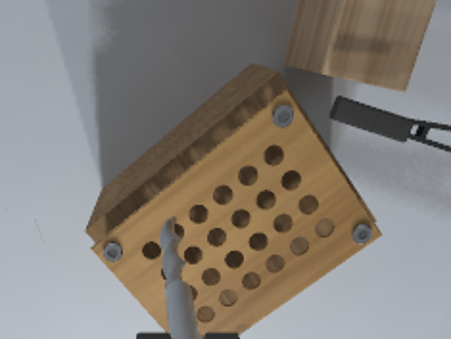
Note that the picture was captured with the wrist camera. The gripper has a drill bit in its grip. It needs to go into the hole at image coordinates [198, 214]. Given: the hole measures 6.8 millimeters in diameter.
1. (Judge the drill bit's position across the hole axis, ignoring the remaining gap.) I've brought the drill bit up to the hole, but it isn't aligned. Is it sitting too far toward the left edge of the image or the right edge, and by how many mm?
The left edge, 10.3 mm

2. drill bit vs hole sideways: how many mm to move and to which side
10.3 mm, right

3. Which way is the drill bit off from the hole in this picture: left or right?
left

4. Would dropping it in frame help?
Yes

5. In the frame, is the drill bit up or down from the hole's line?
It's up from the line in the frame.

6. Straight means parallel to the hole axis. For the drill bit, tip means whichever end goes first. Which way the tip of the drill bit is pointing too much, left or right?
It points too much to the left.

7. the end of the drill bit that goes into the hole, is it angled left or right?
left

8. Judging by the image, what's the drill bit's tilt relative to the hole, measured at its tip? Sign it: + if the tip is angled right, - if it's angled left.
-2°

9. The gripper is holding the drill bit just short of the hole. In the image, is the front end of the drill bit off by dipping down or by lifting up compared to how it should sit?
up
